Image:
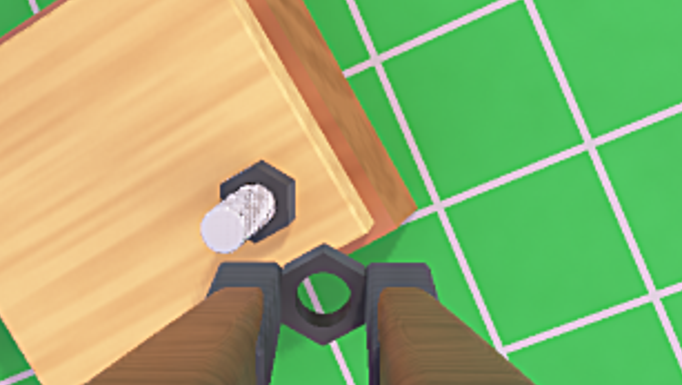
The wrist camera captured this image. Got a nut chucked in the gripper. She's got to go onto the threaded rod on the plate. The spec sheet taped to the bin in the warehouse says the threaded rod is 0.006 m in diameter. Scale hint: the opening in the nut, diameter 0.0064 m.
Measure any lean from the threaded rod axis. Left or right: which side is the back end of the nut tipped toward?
Right
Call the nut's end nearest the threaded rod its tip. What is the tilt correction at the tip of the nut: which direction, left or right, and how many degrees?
Right, 10°
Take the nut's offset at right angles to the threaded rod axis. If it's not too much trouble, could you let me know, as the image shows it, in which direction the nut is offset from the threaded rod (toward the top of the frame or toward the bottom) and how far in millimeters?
Toward the bottom of the frame, 5.0 mm
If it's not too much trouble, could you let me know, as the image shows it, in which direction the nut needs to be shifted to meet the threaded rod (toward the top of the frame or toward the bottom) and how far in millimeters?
Toward the top of the frame, 5.0 mm
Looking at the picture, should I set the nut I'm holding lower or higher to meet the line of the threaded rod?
higher
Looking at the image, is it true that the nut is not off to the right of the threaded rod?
No
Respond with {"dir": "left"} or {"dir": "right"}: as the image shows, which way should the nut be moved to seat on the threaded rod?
{"dir": "left"}
